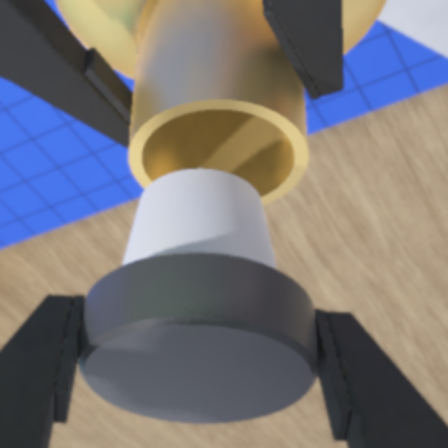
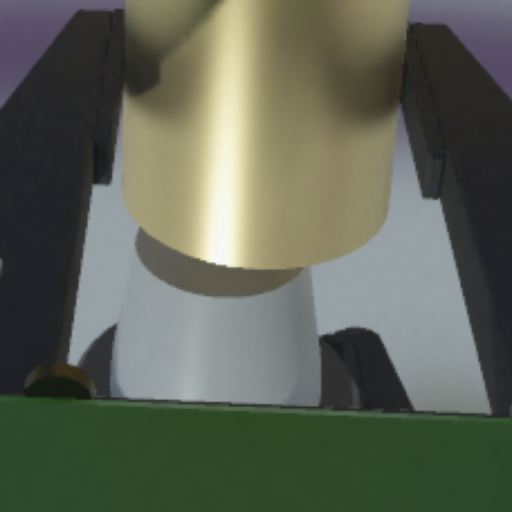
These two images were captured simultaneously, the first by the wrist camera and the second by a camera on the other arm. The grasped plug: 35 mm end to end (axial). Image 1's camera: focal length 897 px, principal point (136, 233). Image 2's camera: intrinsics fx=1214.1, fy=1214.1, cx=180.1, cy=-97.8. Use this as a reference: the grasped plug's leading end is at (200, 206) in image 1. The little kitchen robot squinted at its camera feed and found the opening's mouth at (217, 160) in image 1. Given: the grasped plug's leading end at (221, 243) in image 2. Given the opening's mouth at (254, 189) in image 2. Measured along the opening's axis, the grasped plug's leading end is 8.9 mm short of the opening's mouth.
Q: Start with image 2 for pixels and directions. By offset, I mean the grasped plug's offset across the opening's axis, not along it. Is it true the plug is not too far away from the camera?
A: No
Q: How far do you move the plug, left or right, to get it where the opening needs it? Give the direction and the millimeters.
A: 3.8 mm right
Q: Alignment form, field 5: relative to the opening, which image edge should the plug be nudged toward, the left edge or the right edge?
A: Right edge
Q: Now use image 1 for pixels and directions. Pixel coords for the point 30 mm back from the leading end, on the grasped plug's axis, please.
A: (197, 352)
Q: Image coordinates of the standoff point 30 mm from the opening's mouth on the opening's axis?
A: (216, 298)
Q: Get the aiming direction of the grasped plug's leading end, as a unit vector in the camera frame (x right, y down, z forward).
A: [0.06, -0.83, 0.56]
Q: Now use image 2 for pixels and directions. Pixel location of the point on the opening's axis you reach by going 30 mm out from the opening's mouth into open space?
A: (243, 383)
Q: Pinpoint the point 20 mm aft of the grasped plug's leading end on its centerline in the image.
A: (215, 371)
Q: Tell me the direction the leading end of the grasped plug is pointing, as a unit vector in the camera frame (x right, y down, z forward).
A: [0.03, -0.95, -0.32]
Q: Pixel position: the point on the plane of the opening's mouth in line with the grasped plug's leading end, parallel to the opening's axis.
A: (224, 183)
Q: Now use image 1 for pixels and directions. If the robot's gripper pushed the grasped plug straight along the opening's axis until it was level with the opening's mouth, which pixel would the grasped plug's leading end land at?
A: (201, 168)
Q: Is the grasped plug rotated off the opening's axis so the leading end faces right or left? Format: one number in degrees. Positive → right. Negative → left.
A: 0
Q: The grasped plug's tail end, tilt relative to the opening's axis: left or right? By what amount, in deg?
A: 0°
